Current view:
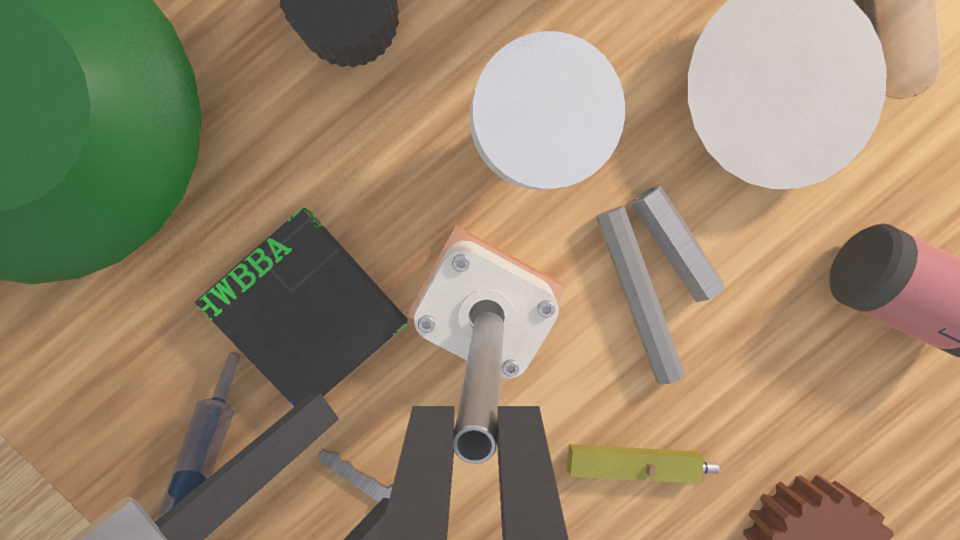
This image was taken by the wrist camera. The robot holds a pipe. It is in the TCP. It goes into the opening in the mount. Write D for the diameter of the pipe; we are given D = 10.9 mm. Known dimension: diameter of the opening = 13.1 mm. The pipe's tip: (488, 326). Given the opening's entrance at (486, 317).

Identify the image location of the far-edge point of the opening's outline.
(487, 334)
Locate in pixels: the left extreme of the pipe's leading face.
(473, 326)
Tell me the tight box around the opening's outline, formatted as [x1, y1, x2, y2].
[468, 299, 504, 334]
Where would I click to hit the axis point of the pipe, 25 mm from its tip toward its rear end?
(485, 356)
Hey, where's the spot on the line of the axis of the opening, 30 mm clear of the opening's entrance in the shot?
(487, 346)
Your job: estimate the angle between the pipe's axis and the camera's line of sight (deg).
23°
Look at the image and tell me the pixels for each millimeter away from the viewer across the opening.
2.7
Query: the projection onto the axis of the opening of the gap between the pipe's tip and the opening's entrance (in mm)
0.7 mm
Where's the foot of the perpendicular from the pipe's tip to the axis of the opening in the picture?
(486, 317)
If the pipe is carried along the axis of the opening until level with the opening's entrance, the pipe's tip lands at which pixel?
(488, 325)
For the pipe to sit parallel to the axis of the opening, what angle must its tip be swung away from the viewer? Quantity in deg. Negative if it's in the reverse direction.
4
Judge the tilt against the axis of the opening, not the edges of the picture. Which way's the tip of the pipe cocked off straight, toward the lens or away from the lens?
Toward
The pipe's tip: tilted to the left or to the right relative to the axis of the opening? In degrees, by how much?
Right, 4°
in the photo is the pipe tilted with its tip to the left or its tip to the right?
right
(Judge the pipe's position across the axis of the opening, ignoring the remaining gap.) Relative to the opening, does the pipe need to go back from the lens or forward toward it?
Forward toward the lens, 3.2 mm.
